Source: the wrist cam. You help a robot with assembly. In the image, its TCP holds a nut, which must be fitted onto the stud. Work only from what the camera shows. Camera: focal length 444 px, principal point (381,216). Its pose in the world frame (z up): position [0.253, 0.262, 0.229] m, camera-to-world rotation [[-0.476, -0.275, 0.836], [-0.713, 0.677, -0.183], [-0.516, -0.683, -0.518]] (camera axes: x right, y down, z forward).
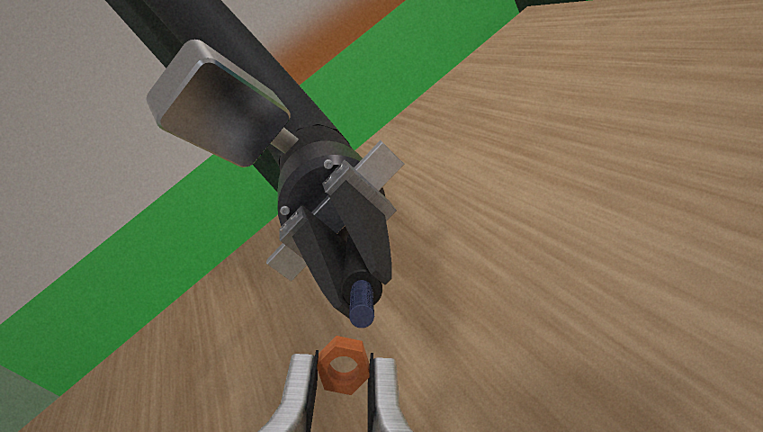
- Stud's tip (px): (361,316)
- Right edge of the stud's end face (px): (374,317)
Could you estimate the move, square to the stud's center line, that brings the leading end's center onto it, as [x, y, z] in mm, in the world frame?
[-1.4, -7.9, 2.4]
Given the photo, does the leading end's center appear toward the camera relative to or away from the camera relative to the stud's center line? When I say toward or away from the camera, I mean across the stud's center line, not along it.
Away
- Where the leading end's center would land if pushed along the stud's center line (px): (345,337)
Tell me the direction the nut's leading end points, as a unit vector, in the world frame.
[0.89, -0.26, -0.37]
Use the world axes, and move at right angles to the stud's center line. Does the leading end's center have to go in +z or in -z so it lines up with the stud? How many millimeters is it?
+z, 2 mm
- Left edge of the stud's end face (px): (349,316)
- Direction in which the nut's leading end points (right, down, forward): [-0.05, -0.17, 0.98]
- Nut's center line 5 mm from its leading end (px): (343,367)
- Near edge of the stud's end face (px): (362,305)
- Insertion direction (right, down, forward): [-0.04, -0.18, 0.98]
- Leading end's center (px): (344,358)
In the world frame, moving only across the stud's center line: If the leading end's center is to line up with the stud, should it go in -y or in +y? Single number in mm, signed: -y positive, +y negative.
8
